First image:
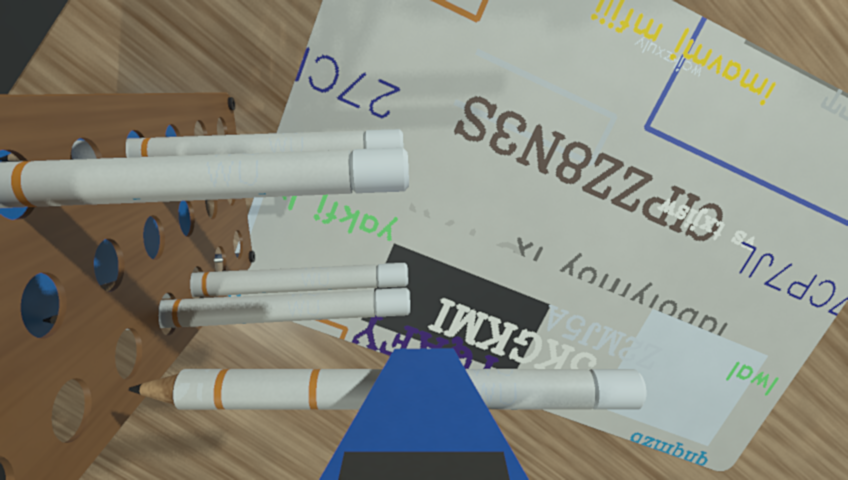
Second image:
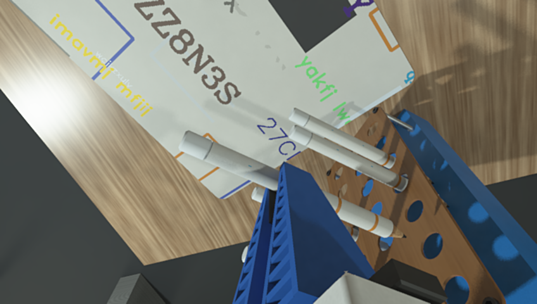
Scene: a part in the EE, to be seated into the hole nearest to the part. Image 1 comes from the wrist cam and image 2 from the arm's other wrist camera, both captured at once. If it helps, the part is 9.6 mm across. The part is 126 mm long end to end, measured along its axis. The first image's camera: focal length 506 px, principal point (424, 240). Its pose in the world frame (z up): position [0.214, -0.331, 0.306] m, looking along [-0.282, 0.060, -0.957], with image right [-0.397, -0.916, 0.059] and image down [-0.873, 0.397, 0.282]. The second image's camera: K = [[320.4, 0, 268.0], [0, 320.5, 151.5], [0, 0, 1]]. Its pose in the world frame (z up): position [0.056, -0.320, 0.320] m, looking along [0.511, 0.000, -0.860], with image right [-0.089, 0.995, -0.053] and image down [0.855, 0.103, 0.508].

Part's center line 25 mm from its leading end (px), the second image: (368, 220)
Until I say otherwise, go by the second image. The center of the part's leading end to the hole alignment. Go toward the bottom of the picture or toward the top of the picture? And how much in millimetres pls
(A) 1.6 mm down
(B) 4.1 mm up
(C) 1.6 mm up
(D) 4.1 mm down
C
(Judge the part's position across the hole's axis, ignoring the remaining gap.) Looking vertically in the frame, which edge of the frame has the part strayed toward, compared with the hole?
The bottom edge
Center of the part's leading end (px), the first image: (129, 389)
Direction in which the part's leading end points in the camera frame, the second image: [0.88, 0.40, 0.25]
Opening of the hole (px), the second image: (431, 245)
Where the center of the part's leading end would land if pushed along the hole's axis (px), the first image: (75, 392)
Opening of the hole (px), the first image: (72, 409)
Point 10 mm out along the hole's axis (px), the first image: (114, 407)
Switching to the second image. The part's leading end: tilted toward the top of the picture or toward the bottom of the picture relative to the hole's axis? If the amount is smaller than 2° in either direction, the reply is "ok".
ok
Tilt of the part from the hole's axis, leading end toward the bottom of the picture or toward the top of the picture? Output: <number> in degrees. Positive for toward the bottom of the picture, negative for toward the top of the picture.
-0.4
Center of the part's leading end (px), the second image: (405, 237)
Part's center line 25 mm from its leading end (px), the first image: (230, 389)
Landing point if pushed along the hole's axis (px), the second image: (425, 245)
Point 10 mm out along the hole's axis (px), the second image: (416, 238)
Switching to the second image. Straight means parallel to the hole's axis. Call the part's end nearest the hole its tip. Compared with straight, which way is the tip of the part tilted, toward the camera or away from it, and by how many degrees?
Away from the camera, 3.8°
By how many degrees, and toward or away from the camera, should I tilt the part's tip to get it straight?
3.8 degrees, toward the camera.
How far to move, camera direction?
3.8 mm toward the camera.
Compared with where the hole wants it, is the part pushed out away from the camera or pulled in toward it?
Pushed out
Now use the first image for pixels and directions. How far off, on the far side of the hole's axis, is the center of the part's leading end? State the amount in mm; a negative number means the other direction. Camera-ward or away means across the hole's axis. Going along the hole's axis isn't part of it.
0.2
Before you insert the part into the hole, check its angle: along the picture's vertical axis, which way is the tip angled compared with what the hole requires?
Up
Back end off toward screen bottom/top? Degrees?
Toward screen bottom, 3.3°
